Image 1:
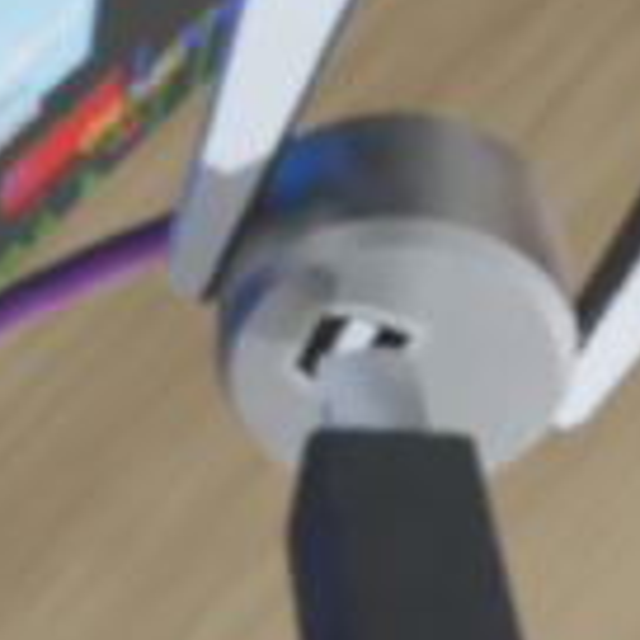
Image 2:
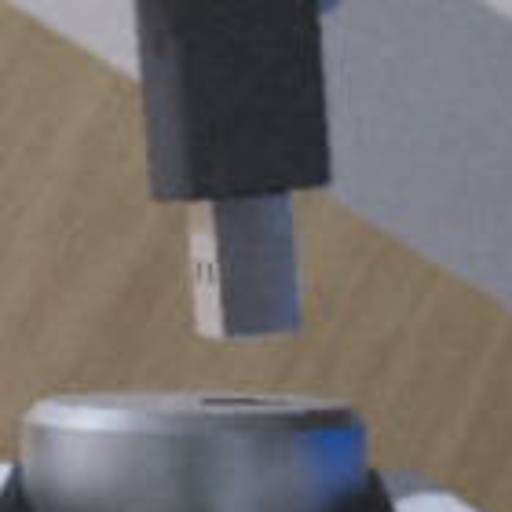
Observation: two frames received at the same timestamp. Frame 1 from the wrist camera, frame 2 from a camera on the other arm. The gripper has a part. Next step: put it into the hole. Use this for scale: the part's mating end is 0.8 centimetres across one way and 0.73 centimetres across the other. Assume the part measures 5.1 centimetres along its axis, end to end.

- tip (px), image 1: (359, 384)
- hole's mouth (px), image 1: (350, 355)
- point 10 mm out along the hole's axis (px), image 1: (350, 438)
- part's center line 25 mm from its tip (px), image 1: (401, 611)
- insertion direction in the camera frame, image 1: [0.00, -0.74, 0.67]
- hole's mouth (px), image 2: (245, 402)
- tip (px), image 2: (250, 333)
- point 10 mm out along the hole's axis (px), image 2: (246, 289)
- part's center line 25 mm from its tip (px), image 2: (226, 41)
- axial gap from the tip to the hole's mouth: 6.1 mm
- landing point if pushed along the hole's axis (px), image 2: (249, 404)
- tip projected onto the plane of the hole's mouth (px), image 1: (358, 334)
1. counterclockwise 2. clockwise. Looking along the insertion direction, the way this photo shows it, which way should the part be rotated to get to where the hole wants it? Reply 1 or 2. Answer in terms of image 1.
2
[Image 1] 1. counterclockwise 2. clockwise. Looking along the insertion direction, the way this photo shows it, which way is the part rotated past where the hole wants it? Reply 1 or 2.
1
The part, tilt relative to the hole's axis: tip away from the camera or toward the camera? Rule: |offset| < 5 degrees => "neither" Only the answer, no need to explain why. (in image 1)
neither
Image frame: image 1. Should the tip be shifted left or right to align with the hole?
left
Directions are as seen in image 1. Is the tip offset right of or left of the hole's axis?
right
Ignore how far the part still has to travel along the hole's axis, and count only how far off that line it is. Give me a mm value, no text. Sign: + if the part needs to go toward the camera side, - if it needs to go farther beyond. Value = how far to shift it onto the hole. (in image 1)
-2.2
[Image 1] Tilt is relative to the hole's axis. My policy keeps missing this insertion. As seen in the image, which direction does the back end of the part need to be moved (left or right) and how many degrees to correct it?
Left, 7 degrees
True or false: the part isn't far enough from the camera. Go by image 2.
True
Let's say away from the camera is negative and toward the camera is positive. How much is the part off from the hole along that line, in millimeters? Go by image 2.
+2.3 mm
